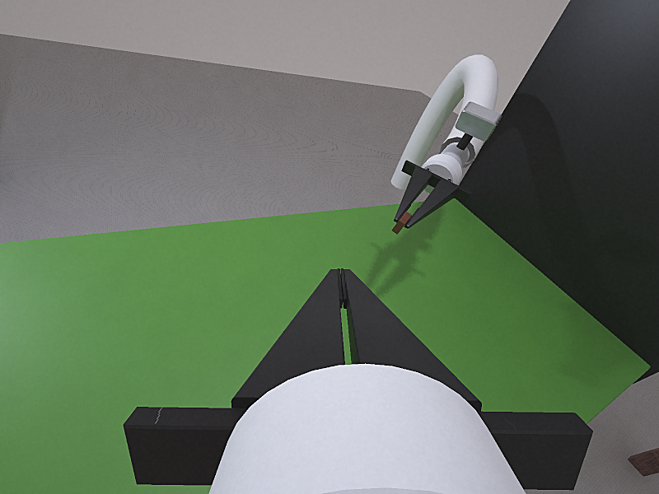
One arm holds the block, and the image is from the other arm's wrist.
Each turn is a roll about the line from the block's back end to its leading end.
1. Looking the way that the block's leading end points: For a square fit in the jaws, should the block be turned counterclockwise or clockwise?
Clockwise
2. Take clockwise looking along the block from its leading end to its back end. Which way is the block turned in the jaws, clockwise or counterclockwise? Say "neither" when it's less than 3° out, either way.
Clockwise
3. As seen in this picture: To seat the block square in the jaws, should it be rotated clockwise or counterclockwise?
Counterclockwise
